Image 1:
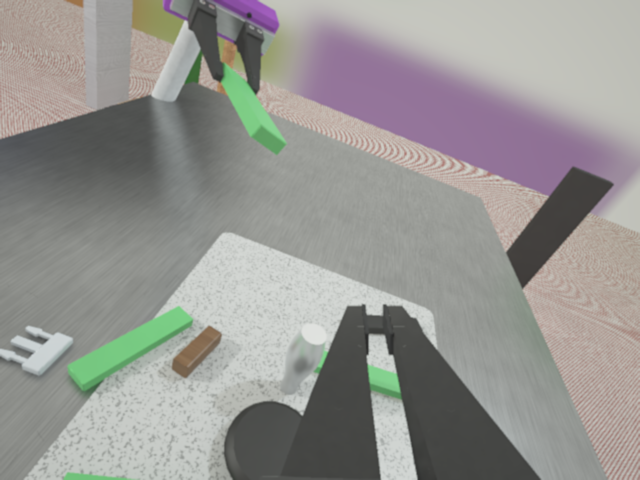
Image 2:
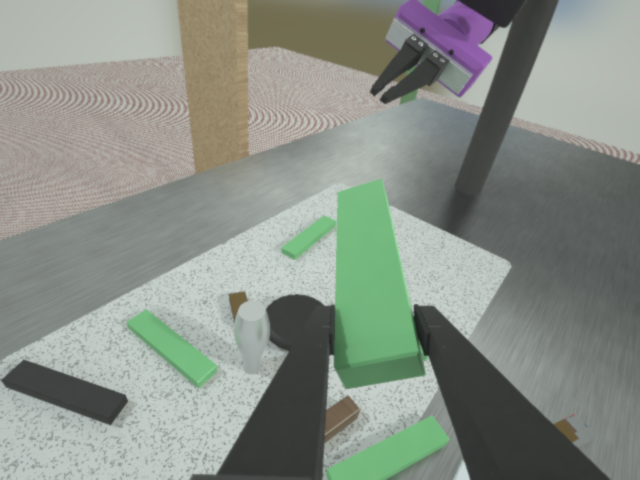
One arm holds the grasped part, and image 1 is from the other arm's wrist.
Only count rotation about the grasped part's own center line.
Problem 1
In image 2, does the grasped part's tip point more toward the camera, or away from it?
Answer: Away
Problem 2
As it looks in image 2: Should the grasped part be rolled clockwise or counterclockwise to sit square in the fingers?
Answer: Clockwise
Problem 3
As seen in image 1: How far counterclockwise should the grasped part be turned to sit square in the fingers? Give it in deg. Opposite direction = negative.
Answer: +17.1
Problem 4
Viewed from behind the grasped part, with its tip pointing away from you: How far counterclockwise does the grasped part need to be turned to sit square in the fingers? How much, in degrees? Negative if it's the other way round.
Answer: -17.1
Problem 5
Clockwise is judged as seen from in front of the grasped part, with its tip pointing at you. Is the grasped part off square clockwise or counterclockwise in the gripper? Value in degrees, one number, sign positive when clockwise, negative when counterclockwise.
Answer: +17.1
